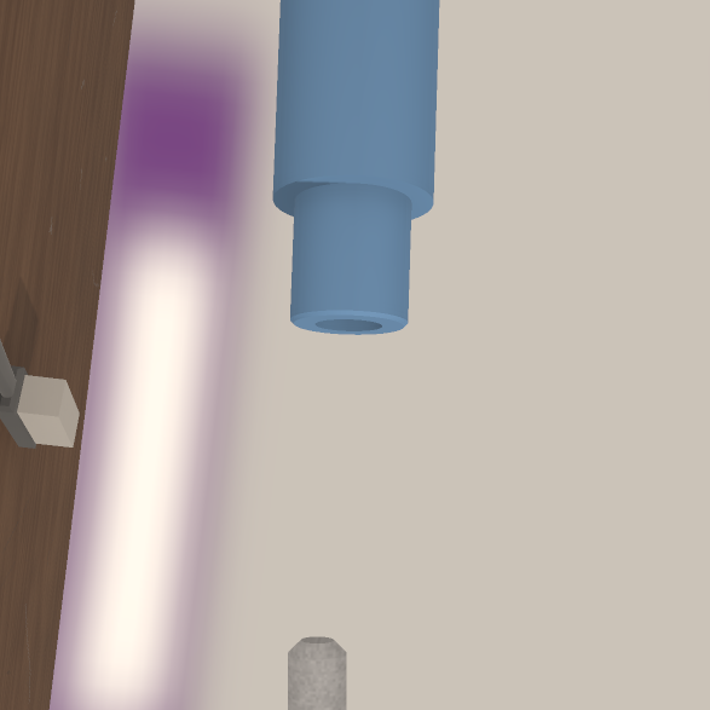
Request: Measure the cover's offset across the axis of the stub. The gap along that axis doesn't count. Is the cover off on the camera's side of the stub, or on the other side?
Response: the camera's side
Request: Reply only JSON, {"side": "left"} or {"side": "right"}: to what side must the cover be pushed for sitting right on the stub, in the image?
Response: {"side": "left"}
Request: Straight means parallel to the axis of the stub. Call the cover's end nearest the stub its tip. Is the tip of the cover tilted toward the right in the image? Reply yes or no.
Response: no
